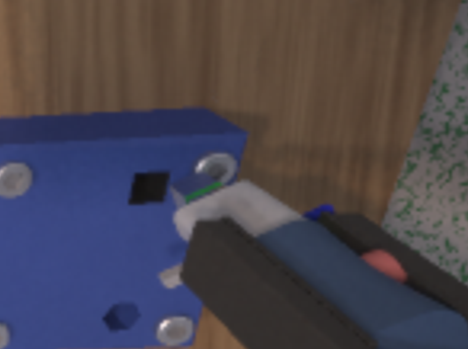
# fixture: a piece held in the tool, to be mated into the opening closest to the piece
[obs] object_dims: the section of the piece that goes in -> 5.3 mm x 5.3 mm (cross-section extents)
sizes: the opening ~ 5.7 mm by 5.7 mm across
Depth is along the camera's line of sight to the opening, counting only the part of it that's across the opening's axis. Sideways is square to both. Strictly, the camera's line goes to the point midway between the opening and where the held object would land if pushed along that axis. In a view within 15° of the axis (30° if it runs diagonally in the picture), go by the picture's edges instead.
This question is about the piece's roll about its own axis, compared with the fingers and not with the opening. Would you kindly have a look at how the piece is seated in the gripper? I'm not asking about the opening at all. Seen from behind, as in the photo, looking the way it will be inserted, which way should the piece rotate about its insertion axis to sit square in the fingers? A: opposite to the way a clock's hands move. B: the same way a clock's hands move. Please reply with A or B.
B

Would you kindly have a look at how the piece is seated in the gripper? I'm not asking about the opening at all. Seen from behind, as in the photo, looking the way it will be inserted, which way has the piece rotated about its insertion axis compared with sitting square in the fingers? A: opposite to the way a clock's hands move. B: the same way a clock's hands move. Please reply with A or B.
A

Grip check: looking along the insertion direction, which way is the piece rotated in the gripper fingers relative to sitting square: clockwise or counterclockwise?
Counterclockwise

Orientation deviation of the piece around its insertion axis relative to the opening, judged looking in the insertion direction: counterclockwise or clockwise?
counterclockwise

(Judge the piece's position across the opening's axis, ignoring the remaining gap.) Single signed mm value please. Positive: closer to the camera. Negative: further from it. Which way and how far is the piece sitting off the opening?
-3.7

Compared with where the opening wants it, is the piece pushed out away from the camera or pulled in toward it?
Pushed out

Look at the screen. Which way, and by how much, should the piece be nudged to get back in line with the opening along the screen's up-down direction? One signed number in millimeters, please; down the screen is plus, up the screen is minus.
+3.6 mm

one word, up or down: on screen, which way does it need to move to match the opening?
down
